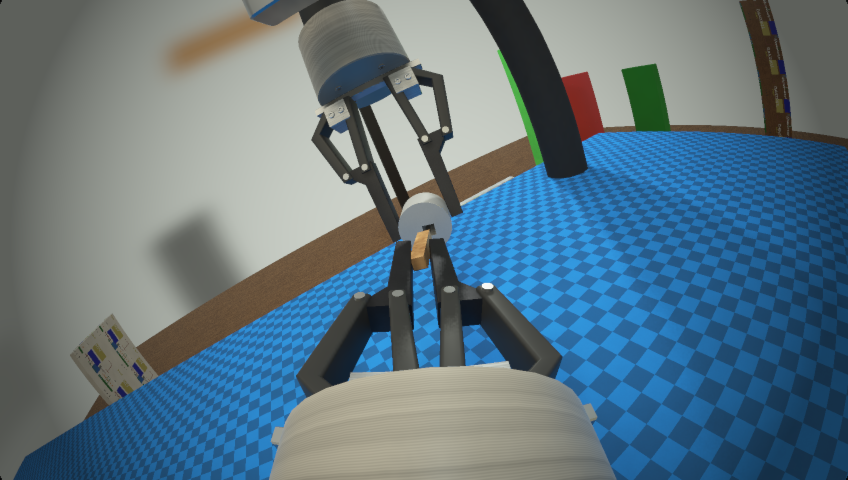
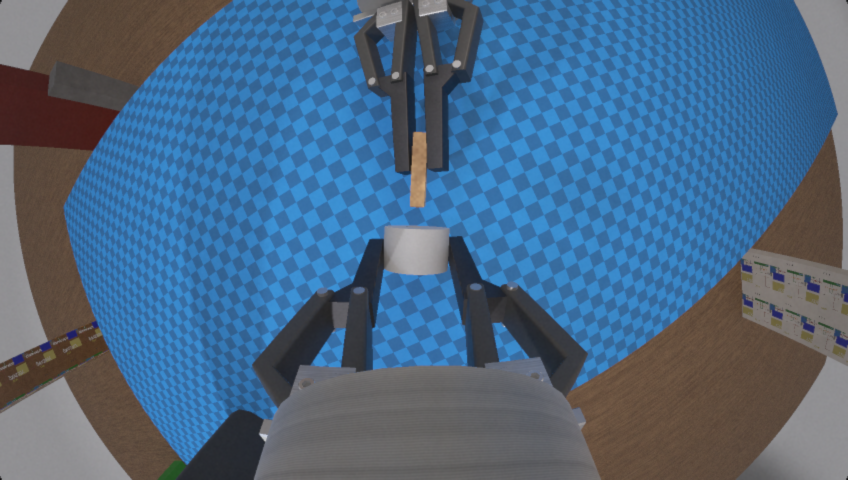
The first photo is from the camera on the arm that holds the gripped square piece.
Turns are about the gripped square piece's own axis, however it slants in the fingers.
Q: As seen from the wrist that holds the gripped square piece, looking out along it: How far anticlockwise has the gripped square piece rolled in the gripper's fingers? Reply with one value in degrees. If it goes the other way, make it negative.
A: 14
